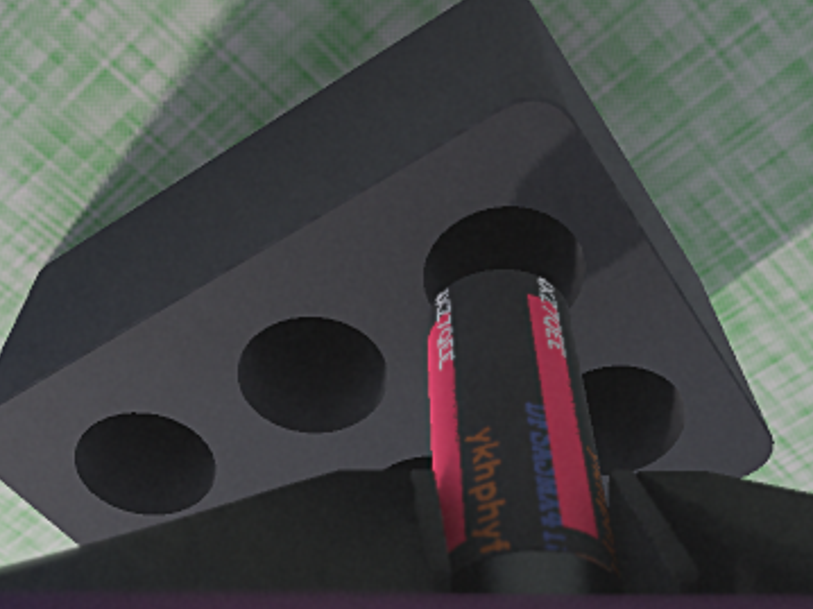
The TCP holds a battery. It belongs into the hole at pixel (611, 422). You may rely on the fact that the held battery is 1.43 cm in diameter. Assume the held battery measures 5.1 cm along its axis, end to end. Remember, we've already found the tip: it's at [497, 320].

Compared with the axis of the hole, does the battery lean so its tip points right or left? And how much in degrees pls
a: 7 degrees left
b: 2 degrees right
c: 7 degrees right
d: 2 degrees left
b

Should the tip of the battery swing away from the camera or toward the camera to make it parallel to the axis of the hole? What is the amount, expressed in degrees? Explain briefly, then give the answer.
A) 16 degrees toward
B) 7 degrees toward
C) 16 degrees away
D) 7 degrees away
If it were straight, the battery would be seen about 37° from end-on
It's seen about 44° from end-on
Its rear end leans 44 - 37 = 7° away from the camera, so its tip points toward the camera
Final answer: D

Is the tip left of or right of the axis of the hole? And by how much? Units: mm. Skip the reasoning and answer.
9.3 mm left

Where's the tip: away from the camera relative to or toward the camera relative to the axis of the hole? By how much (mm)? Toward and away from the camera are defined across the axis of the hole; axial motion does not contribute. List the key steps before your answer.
Tip at [497, 320], hole at [611, 422]
Gap along the axis ≈ 5.4 mm
Pushed straight in, it lands at [492, 289]
Its miss has a component of 154.3 px toward the camera
Scale that way ≈ 7.05 px/mm
Offset = 154.3 / 7.05 = 21.9 mm
Final answer: 21.9 mm toward
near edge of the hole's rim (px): [600, 367]
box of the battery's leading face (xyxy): [427, 266, 568, 368]
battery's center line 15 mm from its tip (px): [511, 435]
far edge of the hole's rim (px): [621, 473]
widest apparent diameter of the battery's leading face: 143 px
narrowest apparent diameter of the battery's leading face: 101 px
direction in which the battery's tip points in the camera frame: [0.02, -0.65, 0.76]
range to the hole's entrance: 12.5 cm
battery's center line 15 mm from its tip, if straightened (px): [514, 421]
